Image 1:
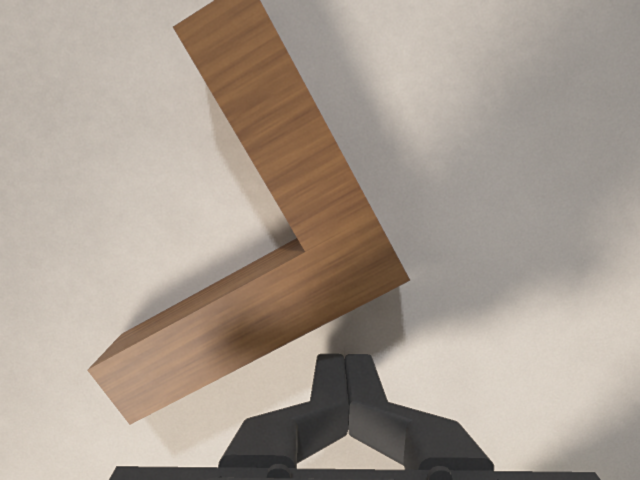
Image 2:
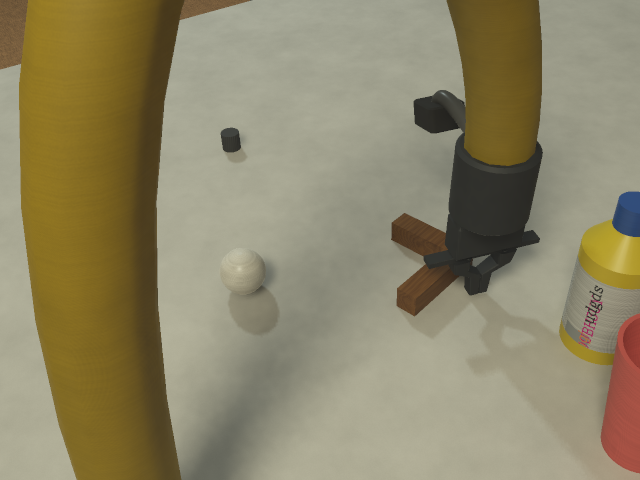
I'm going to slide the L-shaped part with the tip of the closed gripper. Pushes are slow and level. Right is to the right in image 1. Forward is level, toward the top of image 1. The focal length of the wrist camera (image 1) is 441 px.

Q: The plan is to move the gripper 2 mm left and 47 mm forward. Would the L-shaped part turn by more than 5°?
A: Yes.

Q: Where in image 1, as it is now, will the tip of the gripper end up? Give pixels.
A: (338, 234)

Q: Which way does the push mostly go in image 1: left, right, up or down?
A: up

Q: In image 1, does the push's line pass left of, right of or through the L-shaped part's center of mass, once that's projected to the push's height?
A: Right of it

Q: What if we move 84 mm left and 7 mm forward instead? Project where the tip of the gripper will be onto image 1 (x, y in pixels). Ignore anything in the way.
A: (87, 351)

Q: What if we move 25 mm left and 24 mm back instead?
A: (269, 433)

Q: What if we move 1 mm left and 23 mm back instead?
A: (339, 429)

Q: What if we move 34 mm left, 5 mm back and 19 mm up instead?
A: (229, 419)
